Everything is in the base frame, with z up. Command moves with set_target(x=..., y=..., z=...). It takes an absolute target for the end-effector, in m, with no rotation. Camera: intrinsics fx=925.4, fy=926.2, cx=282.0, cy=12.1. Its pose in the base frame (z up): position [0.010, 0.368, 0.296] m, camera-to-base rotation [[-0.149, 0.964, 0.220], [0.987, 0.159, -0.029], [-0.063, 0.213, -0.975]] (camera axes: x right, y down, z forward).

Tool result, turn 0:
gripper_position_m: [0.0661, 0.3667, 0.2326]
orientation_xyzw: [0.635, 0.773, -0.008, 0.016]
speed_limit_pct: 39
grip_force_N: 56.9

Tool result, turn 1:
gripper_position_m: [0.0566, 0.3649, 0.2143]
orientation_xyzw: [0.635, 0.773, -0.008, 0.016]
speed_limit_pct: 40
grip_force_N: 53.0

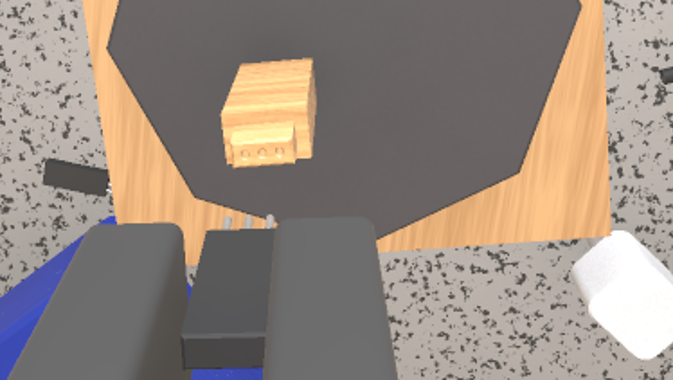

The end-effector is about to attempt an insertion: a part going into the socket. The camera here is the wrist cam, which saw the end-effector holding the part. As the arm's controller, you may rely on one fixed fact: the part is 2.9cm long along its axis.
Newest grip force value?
53.0 N
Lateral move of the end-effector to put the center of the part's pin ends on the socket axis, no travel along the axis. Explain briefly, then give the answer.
Now at [0.0566, 0.3649, 0.2143]
Move by [0.0007, -0.0003, 0.0000]
x: 0.0566 + 0.0007 = 0.0573
y: 0.3649 - 0.0003 = 0.3646
z: 0.2143 + 0.0000 = 0.2143
=> set_target(x=0.0573, y=0.3646, z=0.2143)
